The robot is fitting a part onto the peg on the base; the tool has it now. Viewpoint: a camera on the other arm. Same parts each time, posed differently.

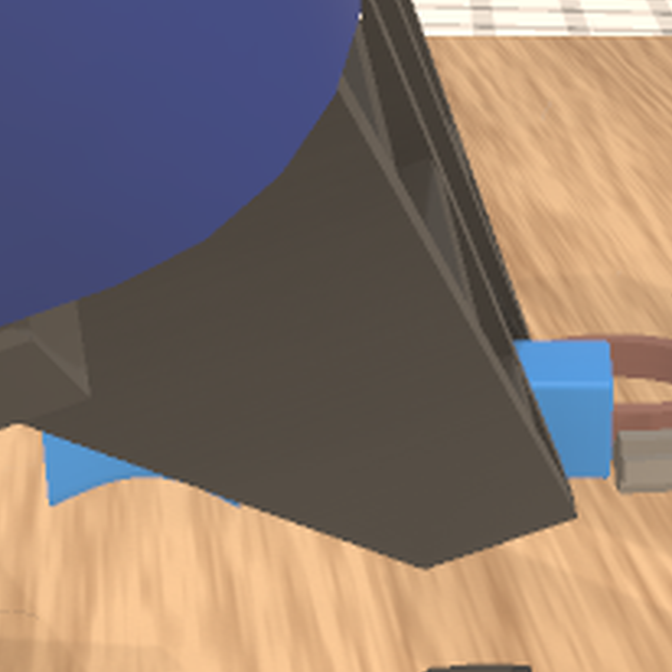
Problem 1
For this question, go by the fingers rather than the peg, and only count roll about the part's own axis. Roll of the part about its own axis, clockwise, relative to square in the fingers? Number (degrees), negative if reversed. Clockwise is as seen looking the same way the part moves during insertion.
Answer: -33.0
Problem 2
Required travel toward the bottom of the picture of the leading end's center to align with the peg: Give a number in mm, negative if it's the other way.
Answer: 5
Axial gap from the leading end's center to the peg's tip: 1 mm

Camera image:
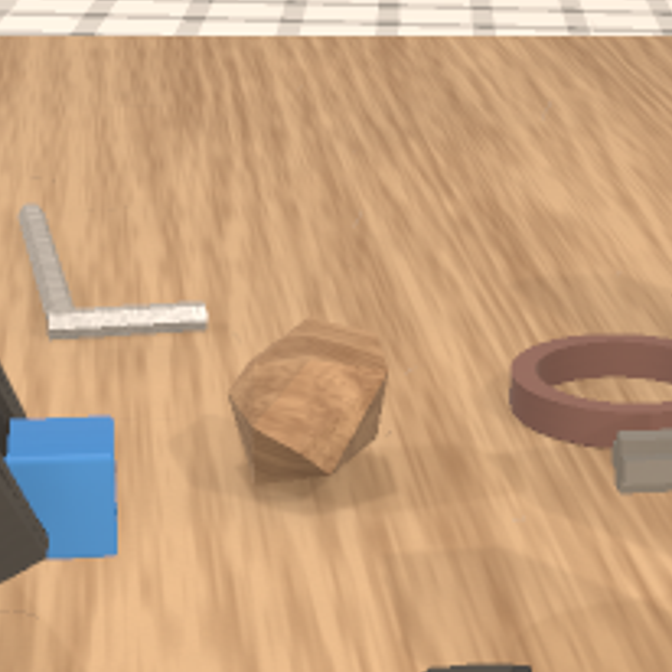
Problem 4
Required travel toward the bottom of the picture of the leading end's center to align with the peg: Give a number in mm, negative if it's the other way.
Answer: 0
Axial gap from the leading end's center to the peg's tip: 49 mm

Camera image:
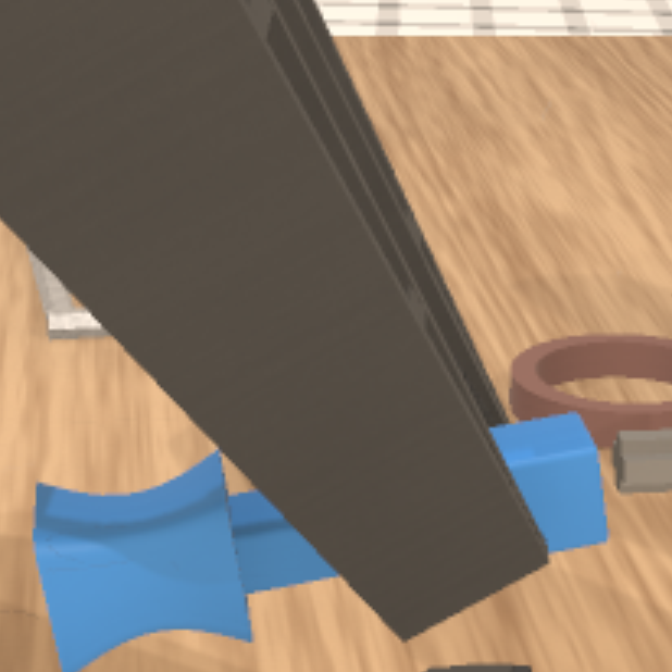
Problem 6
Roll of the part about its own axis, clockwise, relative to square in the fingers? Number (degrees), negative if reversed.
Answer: 0.9
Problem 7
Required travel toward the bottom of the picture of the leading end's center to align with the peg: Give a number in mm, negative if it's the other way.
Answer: -1
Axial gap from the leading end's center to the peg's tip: 2 mm

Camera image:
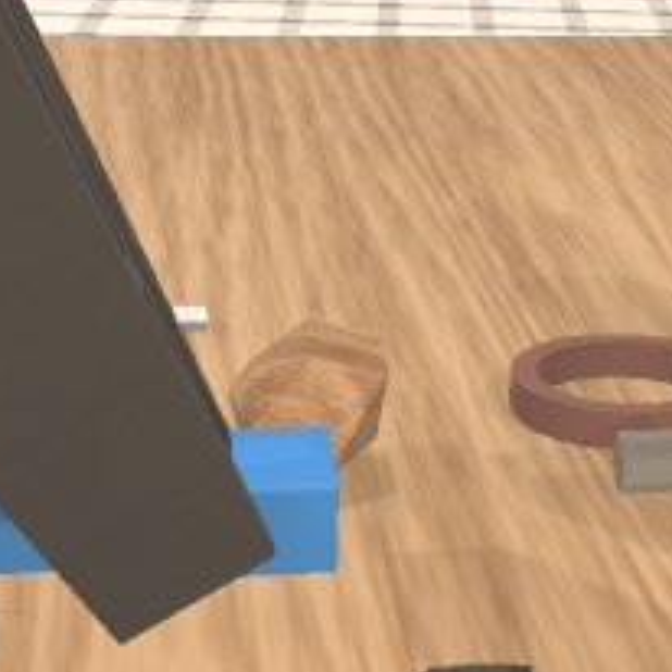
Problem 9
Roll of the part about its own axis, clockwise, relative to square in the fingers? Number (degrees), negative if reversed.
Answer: 21.9
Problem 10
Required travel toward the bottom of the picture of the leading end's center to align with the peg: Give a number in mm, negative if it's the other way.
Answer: -2
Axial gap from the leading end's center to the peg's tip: 28 mm

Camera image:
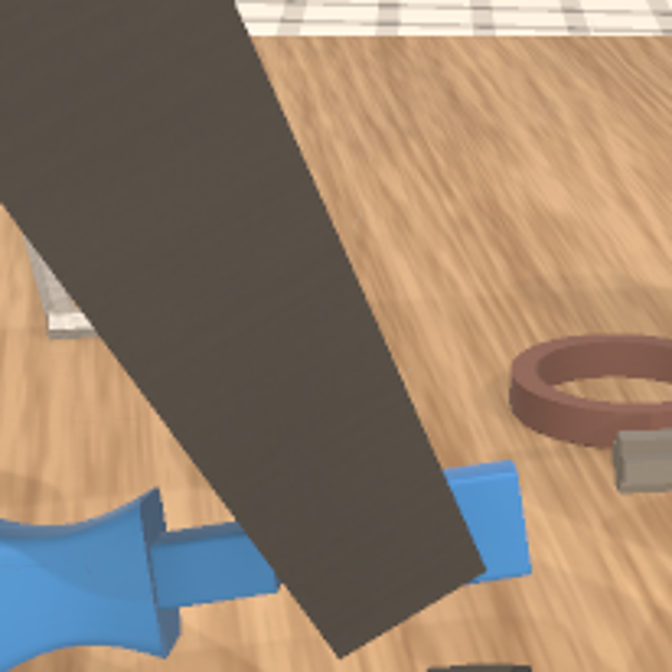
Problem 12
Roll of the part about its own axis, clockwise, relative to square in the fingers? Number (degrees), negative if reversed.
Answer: -0.5
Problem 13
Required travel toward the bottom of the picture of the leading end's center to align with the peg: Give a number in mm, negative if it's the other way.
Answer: -5
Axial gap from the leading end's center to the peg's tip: 9 mm

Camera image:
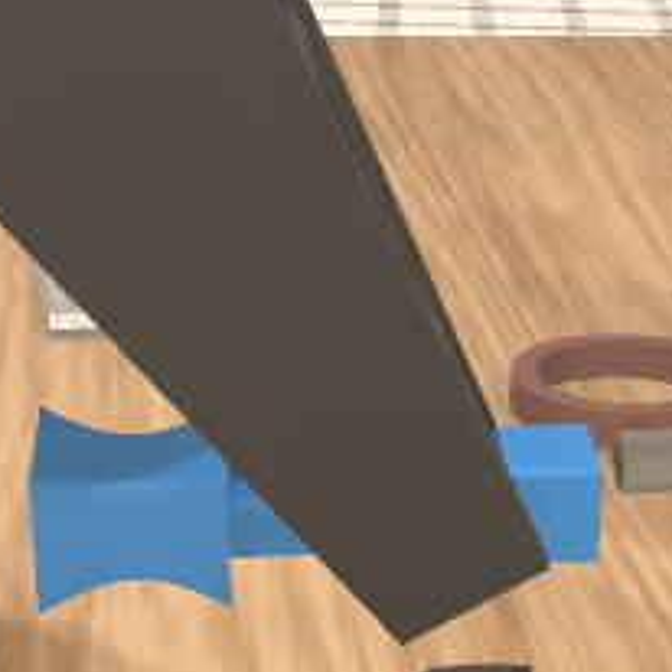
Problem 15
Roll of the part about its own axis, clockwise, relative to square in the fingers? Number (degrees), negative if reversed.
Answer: 0.0
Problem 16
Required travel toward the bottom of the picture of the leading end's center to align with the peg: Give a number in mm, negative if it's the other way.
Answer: -3
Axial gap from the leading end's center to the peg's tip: 2 mm

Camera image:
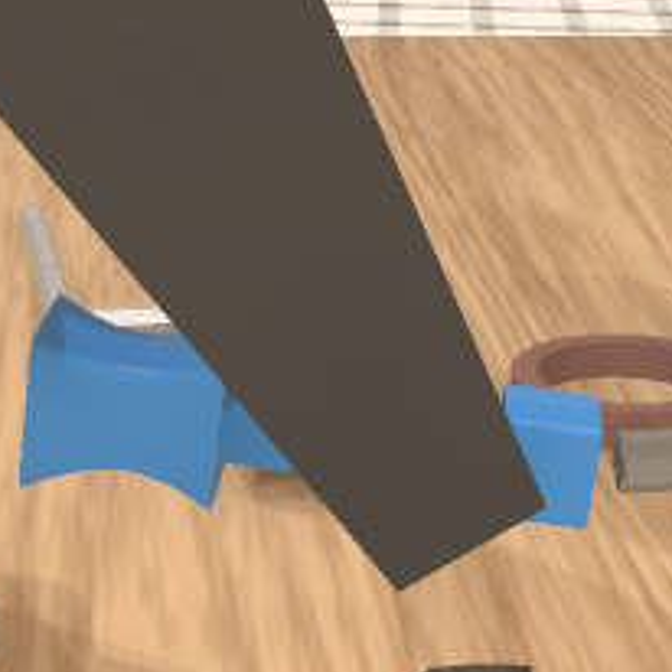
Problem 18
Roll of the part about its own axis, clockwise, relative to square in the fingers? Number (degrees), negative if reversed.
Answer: 0.6
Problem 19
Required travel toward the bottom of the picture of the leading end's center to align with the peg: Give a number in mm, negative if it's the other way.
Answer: 0
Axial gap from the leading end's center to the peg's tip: 3 mm

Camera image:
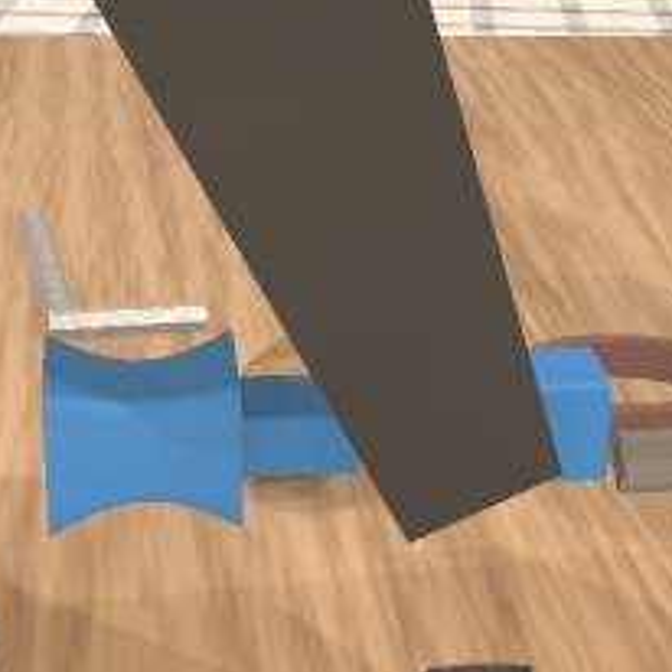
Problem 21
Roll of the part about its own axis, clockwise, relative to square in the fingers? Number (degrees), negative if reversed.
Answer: 7.8
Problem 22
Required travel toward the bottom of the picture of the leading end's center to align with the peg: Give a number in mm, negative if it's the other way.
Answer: 5
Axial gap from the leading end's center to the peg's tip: 1 mm
